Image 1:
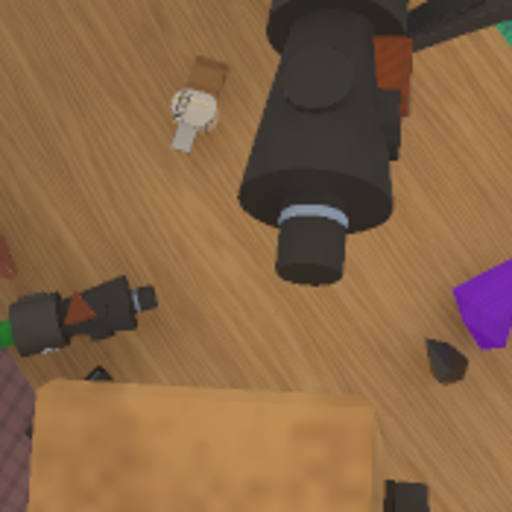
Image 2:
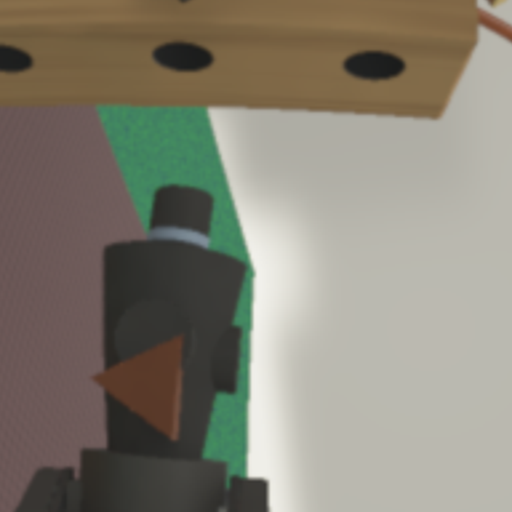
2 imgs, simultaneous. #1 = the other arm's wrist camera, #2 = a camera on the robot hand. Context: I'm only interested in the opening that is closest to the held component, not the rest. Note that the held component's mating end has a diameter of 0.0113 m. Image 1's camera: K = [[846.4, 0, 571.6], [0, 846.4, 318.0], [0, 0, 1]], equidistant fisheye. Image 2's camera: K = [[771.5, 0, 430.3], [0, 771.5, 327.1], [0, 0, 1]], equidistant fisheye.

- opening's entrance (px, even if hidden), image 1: (318, 443)
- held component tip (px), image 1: (309, 274)
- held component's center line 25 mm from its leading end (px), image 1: (322, 139)
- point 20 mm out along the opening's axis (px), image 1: (325, 320)
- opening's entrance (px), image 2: (182, 57)
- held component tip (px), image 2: (184, 194)
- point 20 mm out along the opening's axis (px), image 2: (170, 153)
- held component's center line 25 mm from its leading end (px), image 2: (166, 329)
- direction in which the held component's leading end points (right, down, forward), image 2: [0.06, -0.98, 0.16]
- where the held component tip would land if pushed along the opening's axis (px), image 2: (199, 64)
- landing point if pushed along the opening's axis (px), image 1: (298, 440)
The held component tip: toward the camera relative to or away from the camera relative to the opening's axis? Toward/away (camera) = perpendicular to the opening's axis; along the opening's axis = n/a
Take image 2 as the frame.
away
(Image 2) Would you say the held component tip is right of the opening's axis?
yes
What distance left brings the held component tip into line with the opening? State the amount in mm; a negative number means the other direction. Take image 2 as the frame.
3
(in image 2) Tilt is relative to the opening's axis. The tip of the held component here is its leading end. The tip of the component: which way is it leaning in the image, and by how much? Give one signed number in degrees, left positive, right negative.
-3°
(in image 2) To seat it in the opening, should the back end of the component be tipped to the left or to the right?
right
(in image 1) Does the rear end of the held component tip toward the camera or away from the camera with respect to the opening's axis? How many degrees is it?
away, 3°
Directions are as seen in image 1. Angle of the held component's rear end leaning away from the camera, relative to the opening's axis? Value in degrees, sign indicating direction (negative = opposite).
3
